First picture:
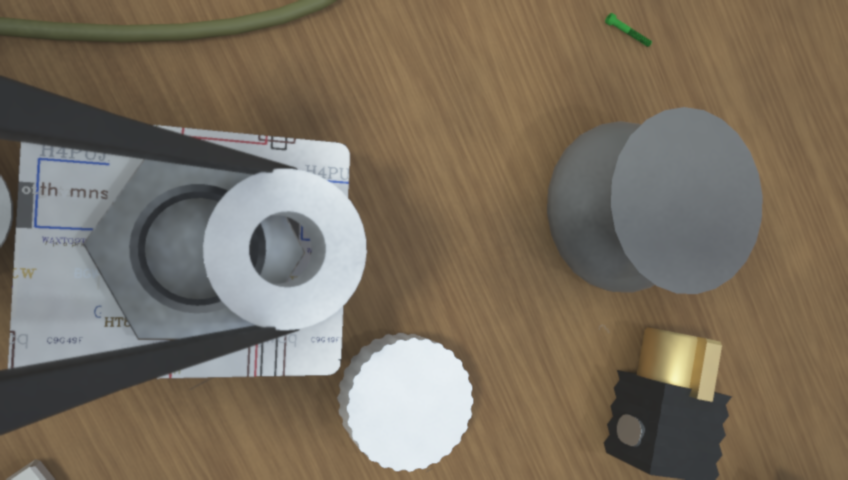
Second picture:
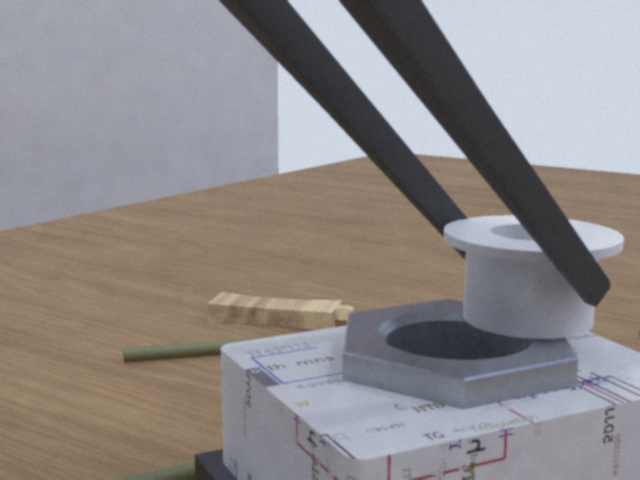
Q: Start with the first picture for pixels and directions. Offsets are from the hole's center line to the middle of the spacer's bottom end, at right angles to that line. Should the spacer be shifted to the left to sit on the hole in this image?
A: Yes
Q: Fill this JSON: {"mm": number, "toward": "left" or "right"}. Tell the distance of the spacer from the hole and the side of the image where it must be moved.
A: {"mm": 18.8, "toward": "left"}
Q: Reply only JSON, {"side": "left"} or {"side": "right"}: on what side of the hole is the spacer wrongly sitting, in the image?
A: {"side": "right"}
